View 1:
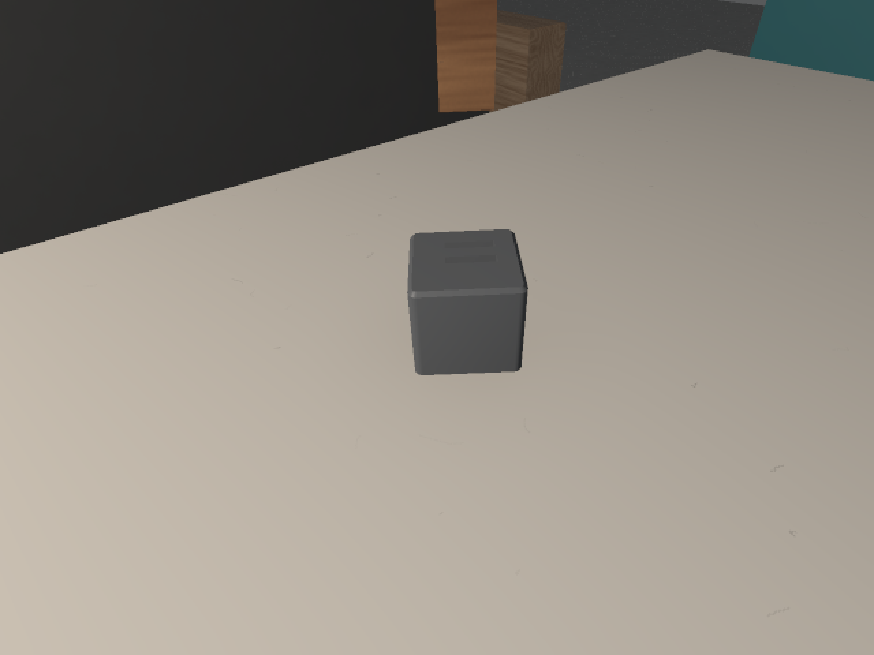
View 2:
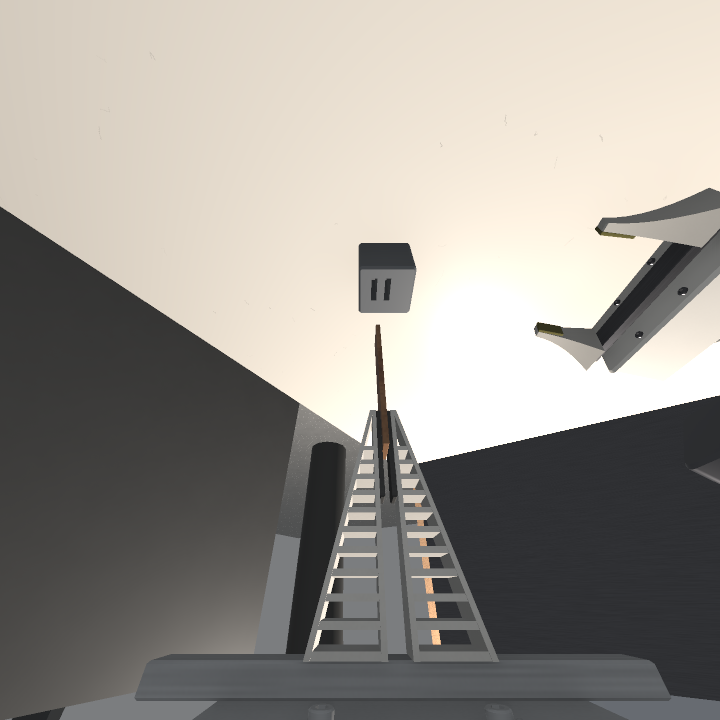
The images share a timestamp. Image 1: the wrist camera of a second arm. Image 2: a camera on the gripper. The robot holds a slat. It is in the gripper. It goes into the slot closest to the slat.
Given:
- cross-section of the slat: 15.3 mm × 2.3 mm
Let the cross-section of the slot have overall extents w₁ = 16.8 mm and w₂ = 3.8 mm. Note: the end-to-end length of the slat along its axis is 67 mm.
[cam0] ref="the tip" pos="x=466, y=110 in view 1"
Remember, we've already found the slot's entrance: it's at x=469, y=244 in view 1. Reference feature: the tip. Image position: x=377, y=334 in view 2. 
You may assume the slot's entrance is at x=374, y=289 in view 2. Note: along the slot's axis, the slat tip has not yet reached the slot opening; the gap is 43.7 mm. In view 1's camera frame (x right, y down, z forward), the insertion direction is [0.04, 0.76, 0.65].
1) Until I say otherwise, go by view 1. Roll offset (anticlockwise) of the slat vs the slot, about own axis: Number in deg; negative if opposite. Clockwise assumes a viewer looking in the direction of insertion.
0
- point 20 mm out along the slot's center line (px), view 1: x=469, y=188
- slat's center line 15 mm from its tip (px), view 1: x=466, y=50
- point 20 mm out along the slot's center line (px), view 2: x=375, y=308
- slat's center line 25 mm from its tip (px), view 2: x=379, y=369
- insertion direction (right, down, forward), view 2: [0.00, -0.74, 0.67]
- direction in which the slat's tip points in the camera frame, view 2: [0.00, -0.74, 0.67]
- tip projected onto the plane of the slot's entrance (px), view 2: x=374, y=290
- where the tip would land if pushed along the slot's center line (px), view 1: x=467, y=244
